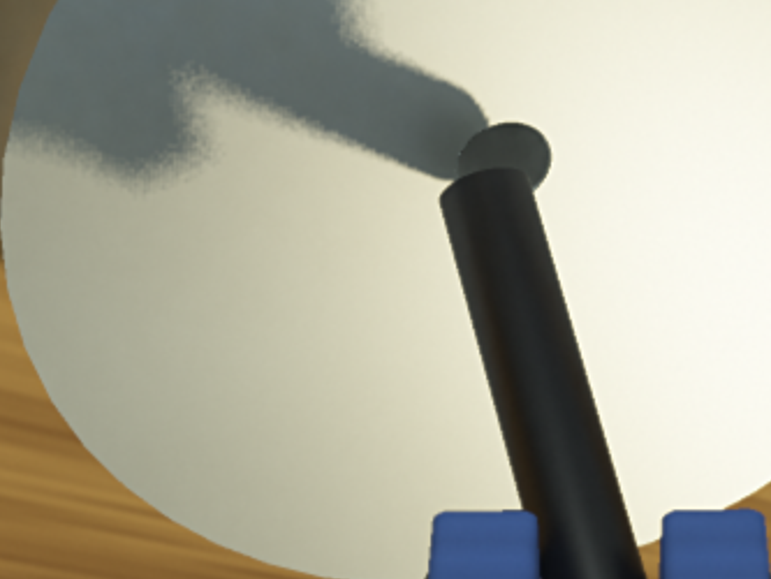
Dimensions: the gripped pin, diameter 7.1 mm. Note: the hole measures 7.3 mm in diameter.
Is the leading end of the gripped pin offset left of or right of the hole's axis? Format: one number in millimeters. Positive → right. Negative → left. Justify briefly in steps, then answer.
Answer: Leading end at (484, 191), hole at (504, 164)
Gap along the axis ≈ 3.7 mm
Pushed straight in, it lands at (471, 164)
Its miss has a component of 29.0 px left
Scale that way ≈ 12.96 px/mm
Offset = 29.0 / 12.96 = 2.2 mm
Final answer: -2.2
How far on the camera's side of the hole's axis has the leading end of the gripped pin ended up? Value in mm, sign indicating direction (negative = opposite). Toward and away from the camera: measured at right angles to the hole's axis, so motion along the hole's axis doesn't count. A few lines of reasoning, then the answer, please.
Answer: Leading end at (484, 191), hole at (504, 164)
Gap along the axis ≈ 3.7 mm
Pushed straight in, it lands at (471, 164)
Its miss has a component of 14.2 px toward the camera
Scale that way ≈ 10.48 px/mm
Offset = 14.2 / 10.48 = 1.4 mm
Final answer: +1.4
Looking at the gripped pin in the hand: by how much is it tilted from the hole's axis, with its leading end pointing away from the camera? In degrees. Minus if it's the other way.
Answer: -26
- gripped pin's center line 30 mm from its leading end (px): (591, 570)
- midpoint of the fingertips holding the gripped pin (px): (599, 567)
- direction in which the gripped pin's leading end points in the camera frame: [-0.28, -0.91, 0.32]
